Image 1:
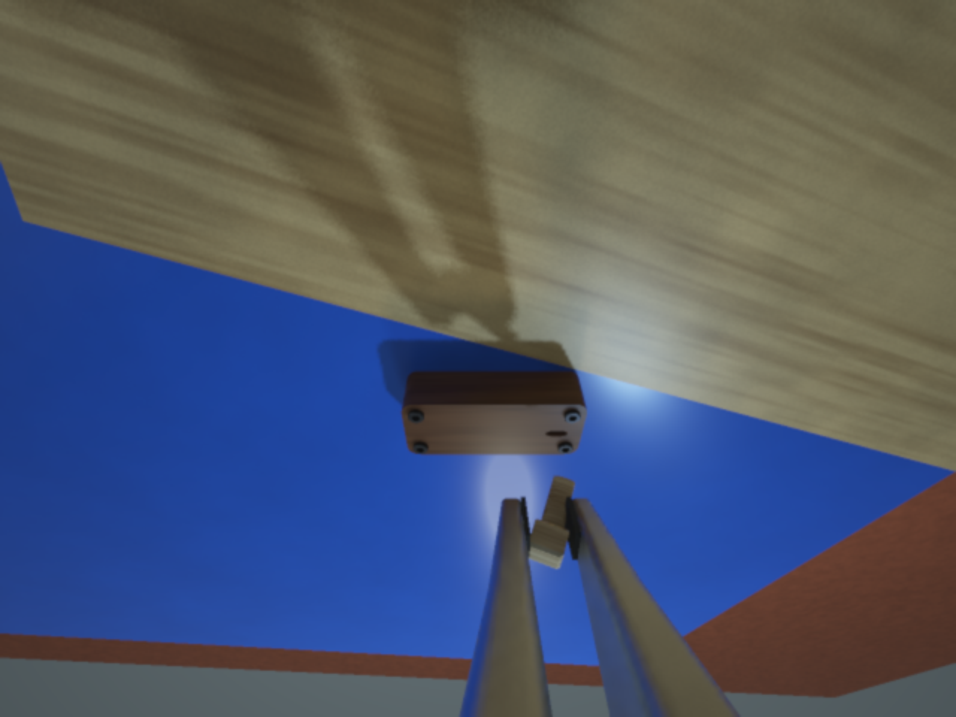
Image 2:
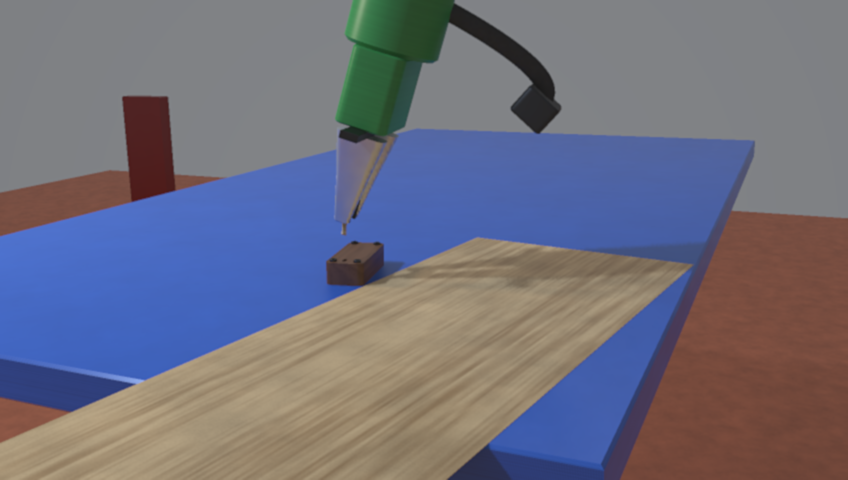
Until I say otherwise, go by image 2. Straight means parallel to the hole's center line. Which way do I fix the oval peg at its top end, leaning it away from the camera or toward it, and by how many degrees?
Toward the camera, 21°
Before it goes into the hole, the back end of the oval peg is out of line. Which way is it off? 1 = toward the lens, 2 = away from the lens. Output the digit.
2
